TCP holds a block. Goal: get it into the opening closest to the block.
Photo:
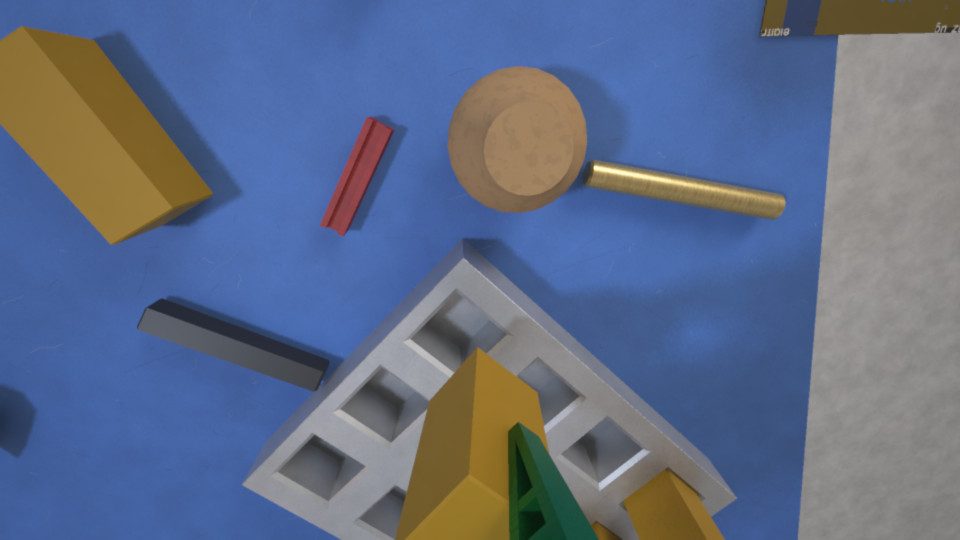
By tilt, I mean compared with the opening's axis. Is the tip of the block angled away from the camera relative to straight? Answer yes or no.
yes
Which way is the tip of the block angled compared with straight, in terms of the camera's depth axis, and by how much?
Away from the camera, 5°
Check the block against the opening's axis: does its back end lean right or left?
Left
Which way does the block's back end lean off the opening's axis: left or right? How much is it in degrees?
Left, 4 degrees
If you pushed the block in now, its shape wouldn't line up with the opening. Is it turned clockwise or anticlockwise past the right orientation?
It's turned anticlockwise past it.
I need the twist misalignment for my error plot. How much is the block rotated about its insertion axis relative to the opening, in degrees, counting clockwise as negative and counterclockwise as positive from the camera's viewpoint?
4°
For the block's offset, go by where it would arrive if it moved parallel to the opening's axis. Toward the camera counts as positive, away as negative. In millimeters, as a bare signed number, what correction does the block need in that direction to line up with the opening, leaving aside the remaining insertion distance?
8.8
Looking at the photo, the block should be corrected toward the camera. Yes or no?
Yes
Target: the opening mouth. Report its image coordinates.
x=458, y=339
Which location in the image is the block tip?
x=483, y=395
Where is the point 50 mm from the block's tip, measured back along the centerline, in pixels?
x=479, y=502
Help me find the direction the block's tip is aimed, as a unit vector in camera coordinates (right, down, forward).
[0.01, -0.28, 0.96]
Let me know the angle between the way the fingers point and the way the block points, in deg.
2 degrees
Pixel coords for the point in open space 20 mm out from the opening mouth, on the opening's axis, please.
x=459, y=366
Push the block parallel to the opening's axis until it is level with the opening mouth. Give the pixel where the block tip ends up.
x=479, y=356
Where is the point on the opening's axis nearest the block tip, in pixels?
x=459, y=376
